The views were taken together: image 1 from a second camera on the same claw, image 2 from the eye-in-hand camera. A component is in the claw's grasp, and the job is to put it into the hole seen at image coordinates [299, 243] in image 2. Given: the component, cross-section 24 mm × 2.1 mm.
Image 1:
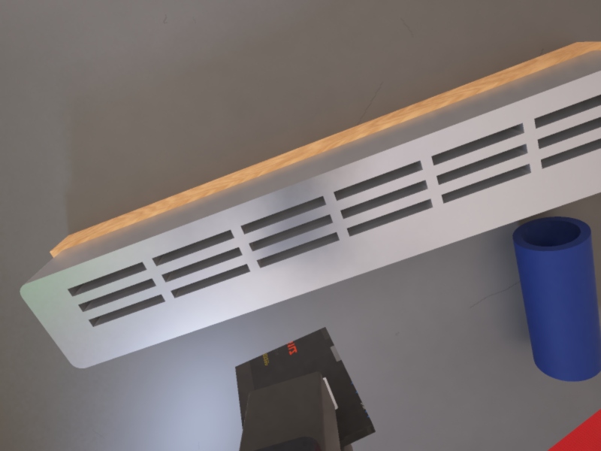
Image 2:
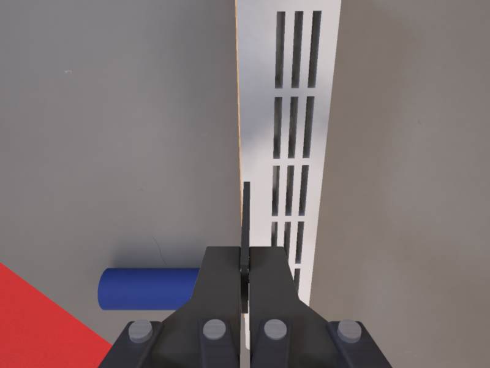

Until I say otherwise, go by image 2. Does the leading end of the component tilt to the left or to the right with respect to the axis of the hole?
right
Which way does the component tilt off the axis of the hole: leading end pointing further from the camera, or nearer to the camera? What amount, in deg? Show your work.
Leading end at [246, 208]
30 mm back along its center line: [244, 284]
If it were straight, that would be at [247, 271]
The difference has a component of 14.8 px further from the camera
At about 2.72 px/mm, that's 14.8 / 2.72 = 5.4 mm
Its rear end leans asin(5.4 / 30) = 10° that way, so its leading end points nearer to the camera
=> nearer, 10°
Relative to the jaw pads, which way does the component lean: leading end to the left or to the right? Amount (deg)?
right, 1°
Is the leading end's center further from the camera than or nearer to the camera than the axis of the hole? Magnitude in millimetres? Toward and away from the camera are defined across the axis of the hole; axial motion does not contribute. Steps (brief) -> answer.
Image 2: leading end at [246, 208], hole at [299, 243]
Image 1: leading end at [281, 349], hole at [377, 180]
Let g be the gap along the axis, d the offset away from image 2's camera, and s the offset to the right in image 2
s ≈ -18.6 mm
In image 2 it looks -14.8 mm out along the axis: 0.65 g + 0.76 d + 0.07 s = -14.8
In image 1 it looks -42.2 mm across the axis (right is positive): 0.99 d + 0.15 s = -42.2
Solving: g = 25.8 mm, d = -39.8 mm
=> nearer, 39.8 mm
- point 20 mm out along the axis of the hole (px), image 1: [395, 205]
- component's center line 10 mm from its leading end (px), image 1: [289, 376]
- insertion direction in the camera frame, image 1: [-0.03, -0.38, 0.92]
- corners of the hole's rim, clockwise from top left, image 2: [298, 221], [304, 221], [300, 263], [294, 263]
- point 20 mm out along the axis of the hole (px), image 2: [306, 275]
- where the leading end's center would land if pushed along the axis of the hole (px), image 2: [246, 172]
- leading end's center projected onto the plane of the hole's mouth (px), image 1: [282, 294]
